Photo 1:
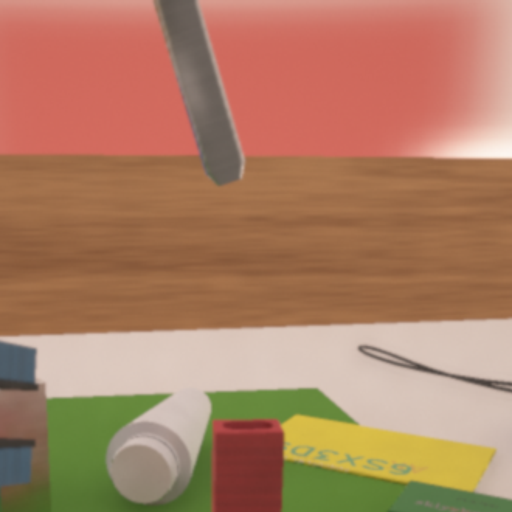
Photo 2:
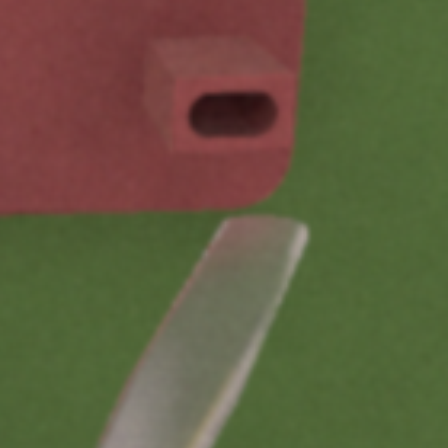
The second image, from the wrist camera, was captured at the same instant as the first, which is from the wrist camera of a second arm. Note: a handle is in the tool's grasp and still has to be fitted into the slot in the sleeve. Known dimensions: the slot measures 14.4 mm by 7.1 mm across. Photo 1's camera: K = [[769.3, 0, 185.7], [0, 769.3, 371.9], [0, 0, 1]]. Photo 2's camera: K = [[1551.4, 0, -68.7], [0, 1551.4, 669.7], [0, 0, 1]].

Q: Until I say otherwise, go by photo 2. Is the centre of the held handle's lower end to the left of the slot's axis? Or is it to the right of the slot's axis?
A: left
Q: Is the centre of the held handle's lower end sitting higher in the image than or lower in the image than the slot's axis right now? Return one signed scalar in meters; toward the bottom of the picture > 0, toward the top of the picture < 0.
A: 0.0009
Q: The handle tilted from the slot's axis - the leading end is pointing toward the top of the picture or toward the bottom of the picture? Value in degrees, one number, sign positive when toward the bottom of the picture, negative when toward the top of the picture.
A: -1.5
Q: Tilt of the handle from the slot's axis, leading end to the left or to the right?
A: right
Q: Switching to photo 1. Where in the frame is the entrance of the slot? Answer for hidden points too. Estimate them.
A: [247, 425]
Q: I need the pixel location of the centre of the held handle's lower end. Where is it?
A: [229, 182]
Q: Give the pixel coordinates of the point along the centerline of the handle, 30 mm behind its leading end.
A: [193, 62]
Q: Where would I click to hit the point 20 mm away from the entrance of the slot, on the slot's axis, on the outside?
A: [249, 355]
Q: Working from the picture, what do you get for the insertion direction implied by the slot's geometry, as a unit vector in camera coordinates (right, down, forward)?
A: [0.00, 0.97, 0.25]
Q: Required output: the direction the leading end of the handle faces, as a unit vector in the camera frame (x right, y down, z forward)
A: [0.31, 0.91, 0.27]
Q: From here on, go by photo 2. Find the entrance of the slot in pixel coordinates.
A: [232, 114]
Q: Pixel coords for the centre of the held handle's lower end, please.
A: [268, 224]
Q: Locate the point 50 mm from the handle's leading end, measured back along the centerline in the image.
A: [197, 361]
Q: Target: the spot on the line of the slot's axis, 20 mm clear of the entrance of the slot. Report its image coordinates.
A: [255, 140]
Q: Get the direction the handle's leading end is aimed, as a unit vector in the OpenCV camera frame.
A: [0.31, -0.50, 0.81]
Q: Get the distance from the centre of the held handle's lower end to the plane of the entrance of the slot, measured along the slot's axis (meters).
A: 0.0653 m
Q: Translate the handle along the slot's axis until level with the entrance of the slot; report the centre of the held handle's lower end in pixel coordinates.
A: [193, 120]
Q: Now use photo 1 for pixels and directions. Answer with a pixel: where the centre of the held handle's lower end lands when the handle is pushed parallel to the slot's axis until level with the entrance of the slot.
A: [225, 426]
